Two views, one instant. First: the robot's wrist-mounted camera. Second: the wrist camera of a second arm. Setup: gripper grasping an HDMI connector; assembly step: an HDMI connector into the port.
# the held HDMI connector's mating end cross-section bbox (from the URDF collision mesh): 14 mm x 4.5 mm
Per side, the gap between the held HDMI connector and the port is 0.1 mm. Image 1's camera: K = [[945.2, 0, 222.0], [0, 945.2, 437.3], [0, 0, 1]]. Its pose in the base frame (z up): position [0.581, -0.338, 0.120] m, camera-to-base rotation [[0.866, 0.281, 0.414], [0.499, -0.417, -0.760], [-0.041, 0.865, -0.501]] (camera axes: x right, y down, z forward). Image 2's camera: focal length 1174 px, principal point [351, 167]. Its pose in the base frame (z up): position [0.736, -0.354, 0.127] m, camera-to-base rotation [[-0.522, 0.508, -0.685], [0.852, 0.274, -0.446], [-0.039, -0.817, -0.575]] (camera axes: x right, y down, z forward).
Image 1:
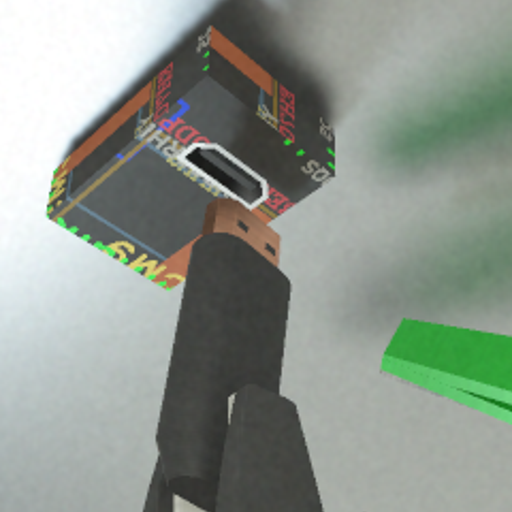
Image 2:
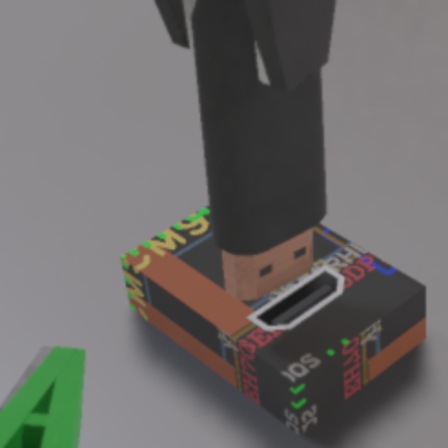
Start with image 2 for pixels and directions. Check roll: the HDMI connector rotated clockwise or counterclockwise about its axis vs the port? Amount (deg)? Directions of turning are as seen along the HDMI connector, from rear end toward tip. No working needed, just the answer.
clockwise, 2 deg
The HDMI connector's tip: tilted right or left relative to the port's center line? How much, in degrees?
left, 1 deg
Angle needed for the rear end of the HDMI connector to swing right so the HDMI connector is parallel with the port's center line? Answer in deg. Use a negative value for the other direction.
-1
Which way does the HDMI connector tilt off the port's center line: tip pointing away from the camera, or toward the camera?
toward
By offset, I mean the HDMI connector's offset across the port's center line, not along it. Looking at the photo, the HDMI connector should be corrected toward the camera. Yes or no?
No
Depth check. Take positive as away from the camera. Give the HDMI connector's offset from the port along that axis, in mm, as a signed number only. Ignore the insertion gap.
-3
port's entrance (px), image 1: [228, 173]
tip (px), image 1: [249, 223]
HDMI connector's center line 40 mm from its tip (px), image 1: [215, 443]
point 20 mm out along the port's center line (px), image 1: [223, 273]
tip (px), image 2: [274, 279]
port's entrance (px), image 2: [301, 300]
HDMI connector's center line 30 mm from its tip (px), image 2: [261, 91]
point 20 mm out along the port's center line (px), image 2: [292, 192]
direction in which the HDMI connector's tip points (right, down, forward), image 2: [0.02, 0.86, 0.50]
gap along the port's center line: 7 mm
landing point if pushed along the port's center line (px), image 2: [278, 316]
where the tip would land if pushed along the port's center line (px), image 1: [250, 189]
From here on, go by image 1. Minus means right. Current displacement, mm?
-4 mm
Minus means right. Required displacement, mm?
4 mm
